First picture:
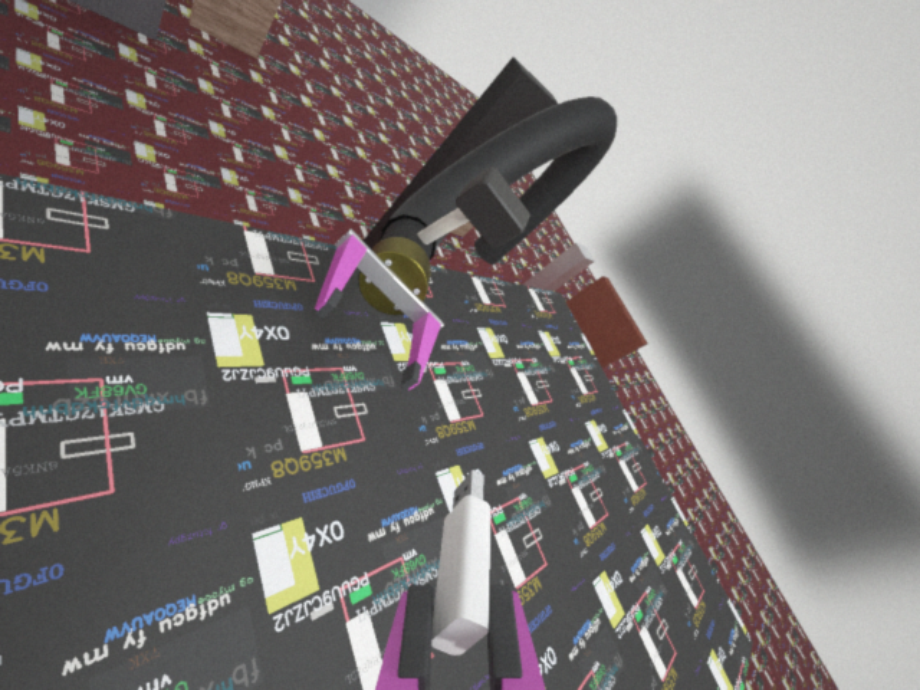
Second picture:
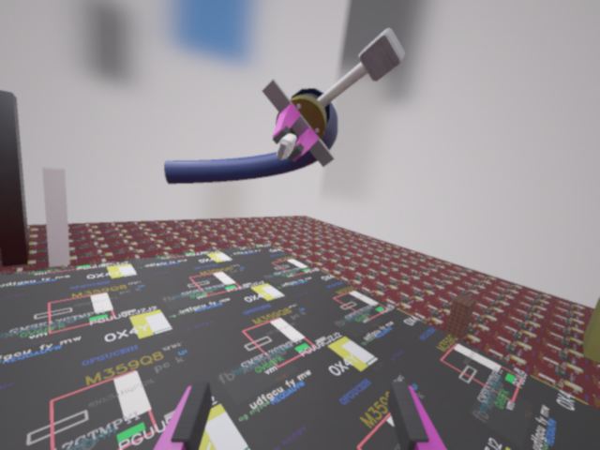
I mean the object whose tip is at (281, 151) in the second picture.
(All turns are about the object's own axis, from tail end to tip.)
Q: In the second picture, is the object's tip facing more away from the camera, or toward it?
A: Toward

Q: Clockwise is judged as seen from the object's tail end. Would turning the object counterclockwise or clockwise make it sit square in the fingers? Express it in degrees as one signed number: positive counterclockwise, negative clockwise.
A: 31

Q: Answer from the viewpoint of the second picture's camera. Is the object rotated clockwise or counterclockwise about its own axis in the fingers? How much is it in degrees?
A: Counterclockwise, 31°
